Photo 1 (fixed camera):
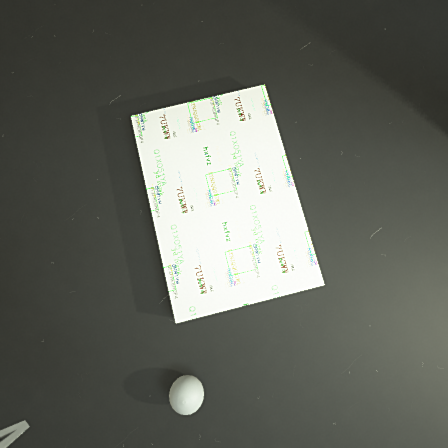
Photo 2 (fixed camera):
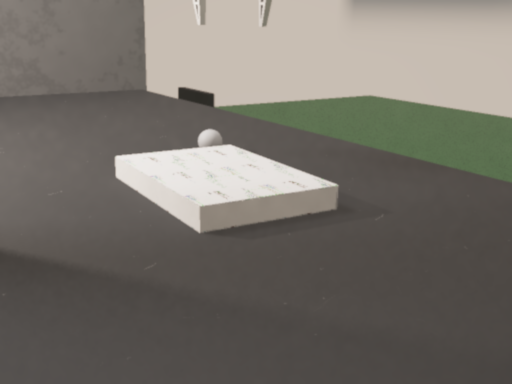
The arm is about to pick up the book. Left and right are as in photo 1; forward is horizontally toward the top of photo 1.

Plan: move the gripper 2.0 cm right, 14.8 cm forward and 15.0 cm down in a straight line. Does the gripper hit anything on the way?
Yes.
